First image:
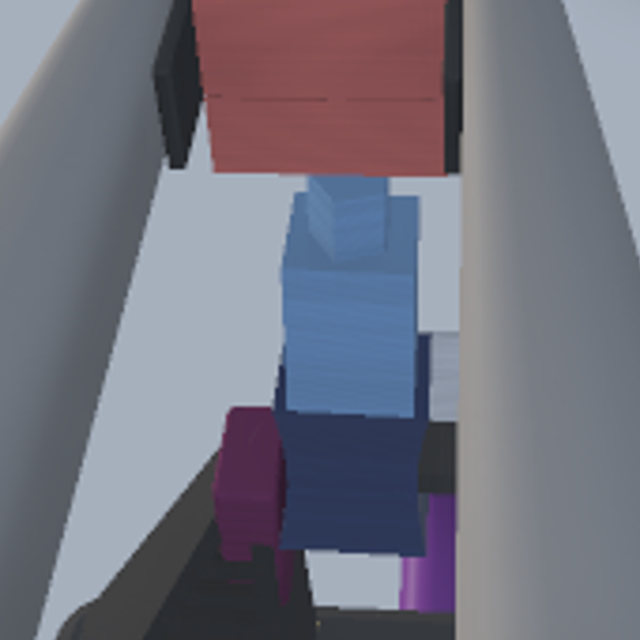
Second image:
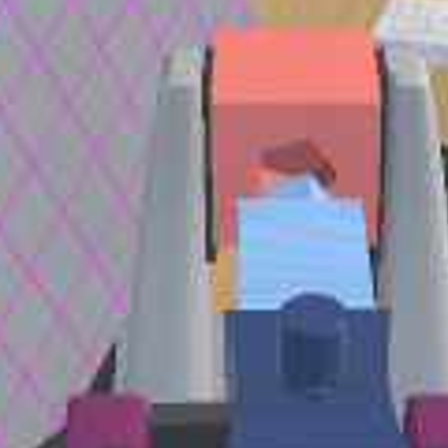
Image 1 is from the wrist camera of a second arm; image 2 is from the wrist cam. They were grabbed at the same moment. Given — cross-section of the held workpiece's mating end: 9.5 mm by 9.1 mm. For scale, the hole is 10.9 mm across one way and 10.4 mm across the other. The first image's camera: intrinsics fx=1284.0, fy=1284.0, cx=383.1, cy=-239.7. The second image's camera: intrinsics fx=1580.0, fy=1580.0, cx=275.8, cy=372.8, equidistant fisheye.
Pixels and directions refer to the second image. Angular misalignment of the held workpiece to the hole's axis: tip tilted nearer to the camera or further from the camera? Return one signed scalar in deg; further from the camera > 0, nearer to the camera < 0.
-4
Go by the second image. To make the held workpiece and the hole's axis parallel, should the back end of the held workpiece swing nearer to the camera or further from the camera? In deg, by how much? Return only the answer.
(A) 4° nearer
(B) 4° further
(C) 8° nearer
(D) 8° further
A
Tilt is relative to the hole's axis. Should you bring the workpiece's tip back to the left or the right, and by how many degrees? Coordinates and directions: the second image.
The right, 2°
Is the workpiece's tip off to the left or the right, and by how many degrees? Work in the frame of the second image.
The left, 2°
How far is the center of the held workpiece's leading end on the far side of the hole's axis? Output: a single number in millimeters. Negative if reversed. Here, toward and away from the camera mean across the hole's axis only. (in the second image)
-4.1
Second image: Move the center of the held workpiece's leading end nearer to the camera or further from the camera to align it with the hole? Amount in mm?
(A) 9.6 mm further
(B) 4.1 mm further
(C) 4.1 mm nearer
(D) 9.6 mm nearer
B
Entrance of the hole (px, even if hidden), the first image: (340, 96)
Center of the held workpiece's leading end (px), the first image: (351, 174)
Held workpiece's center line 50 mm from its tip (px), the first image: (356, 487)
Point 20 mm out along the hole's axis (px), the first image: (350, 238)
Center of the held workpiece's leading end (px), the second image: (296, 203)
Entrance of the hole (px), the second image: (295, 175)
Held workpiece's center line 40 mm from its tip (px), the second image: (311, 414)
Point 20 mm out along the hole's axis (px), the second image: (297, 254)
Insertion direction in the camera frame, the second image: [0.00, -0.59, 0.81]
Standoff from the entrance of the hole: 14.6 mm
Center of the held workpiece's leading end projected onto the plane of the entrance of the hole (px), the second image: (295, 149)
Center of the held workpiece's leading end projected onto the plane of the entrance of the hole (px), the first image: (345, 70)
